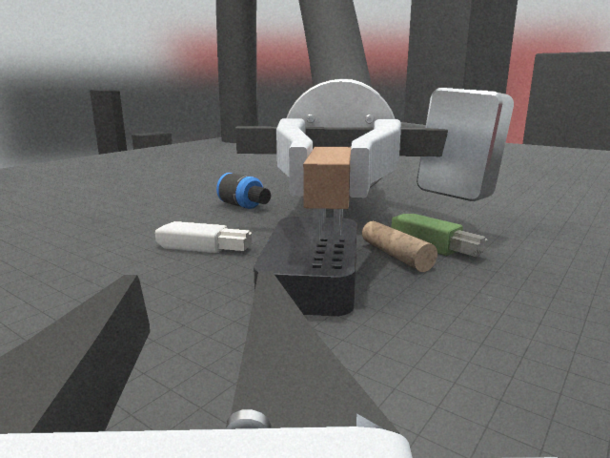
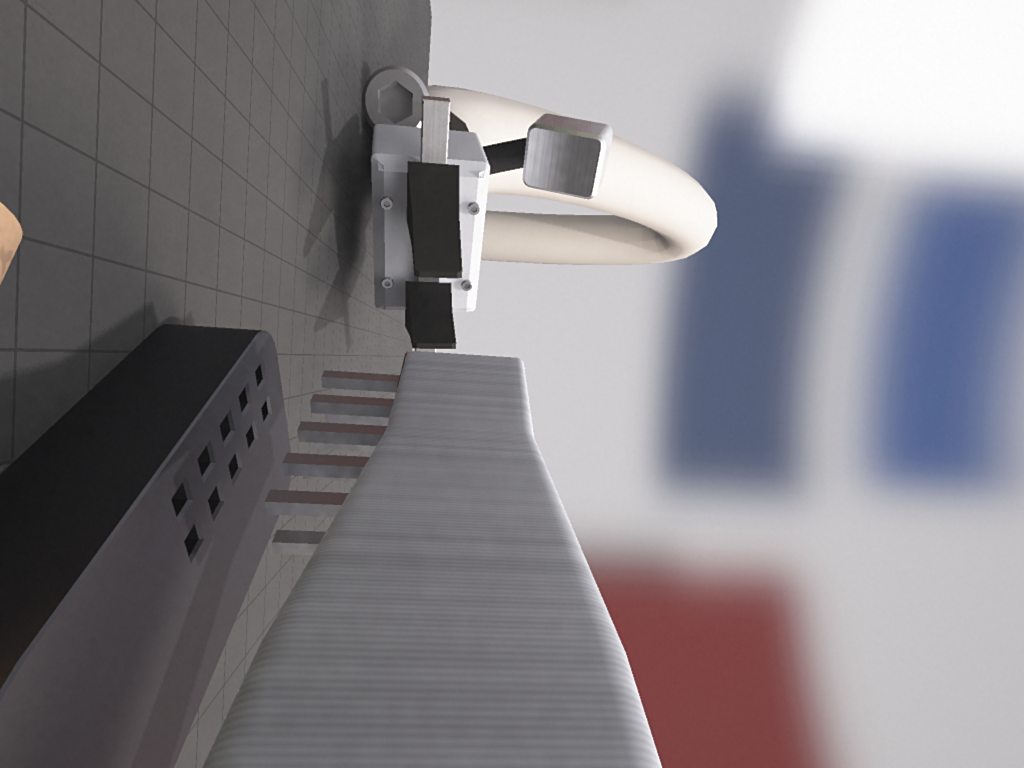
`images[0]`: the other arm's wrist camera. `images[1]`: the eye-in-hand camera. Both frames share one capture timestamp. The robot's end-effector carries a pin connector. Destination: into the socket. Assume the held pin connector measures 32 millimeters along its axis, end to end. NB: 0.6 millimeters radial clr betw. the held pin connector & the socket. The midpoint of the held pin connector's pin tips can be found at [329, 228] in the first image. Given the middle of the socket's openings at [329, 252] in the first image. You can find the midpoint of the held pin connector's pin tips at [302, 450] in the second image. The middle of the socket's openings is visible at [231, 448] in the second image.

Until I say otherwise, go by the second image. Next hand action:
It's lined up and straight, so guide it straight in.
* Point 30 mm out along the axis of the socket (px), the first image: [330, 185]
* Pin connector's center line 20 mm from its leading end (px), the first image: [329, 182]
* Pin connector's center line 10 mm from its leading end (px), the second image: [363, 453]
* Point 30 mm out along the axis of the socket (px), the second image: [416, 457]
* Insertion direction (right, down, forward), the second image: [-0.99, -0.06, -0.08]
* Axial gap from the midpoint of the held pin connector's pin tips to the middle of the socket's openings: 11.2 mm
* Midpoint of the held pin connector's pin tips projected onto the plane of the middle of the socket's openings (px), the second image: [232, 447]
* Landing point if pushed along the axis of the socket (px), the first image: [328, 252]
